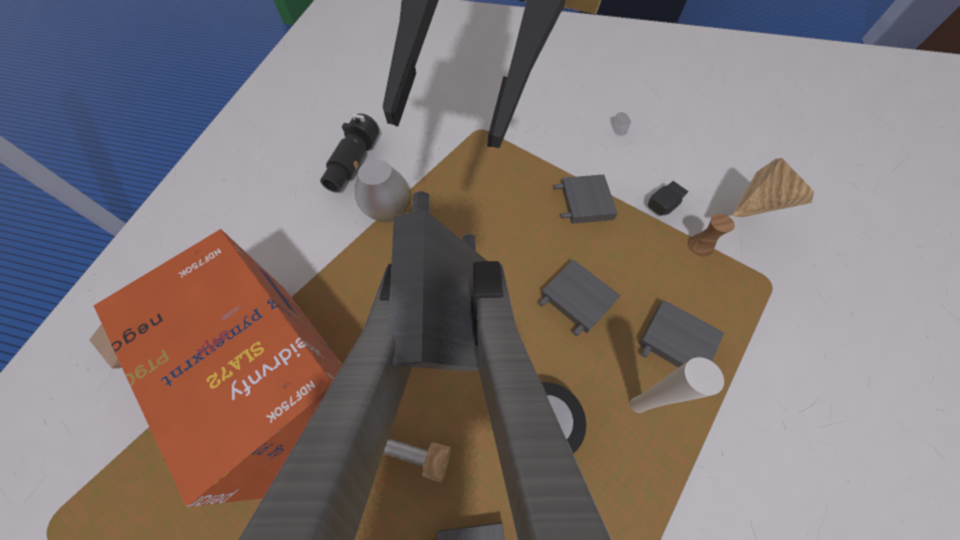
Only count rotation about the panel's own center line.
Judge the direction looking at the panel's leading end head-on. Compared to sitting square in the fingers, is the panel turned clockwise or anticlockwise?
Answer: Clockwise
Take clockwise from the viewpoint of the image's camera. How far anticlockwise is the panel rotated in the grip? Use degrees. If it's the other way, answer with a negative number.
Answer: 22
